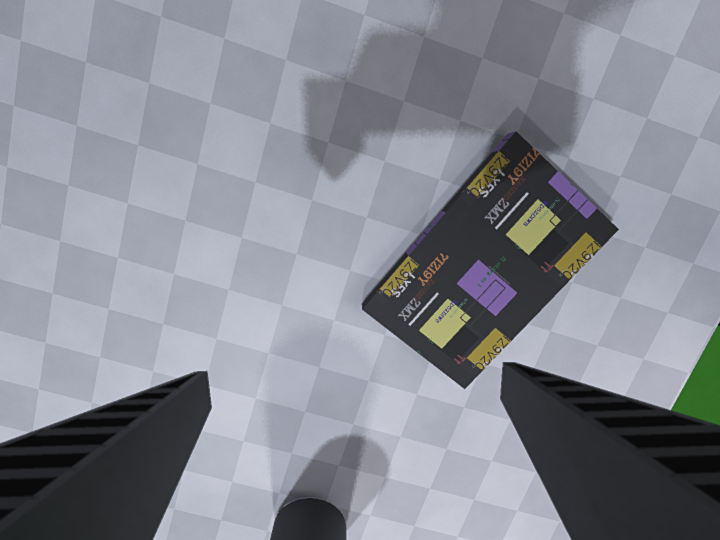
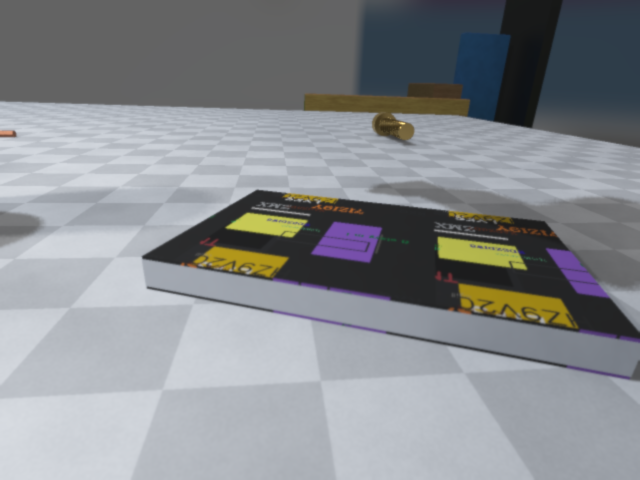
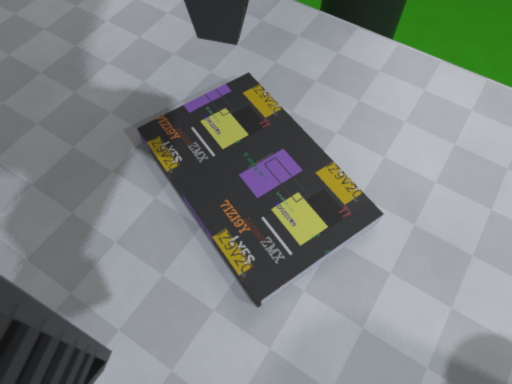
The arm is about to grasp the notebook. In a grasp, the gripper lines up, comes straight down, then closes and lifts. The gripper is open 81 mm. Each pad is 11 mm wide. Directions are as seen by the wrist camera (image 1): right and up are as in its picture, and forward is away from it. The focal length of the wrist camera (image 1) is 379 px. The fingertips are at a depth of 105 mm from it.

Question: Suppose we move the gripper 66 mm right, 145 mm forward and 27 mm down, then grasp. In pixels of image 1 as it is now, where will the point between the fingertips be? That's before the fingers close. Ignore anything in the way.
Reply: (458, 359)

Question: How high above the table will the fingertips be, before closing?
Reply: 4 mm

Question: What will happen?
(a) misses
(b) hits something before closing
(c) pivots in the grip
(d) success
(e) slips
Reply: e

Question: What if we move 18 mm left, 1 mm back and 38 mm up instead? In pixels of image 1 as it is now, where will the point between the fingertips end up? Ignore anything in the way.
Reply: (289, 246)

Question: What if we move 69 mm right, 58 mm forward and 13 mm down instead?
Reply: (518, 375)

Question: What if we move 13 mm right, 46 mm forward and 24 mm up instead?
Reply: (390, 289)

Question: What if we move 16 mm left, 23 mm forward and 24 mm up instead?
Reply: (309, 292)

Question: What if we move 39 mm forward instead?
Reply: (357, 354)

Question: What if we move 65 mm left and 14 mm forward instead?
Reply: (150, 371)

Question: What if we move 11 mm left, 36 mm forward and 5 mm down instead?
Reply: (326, 370)
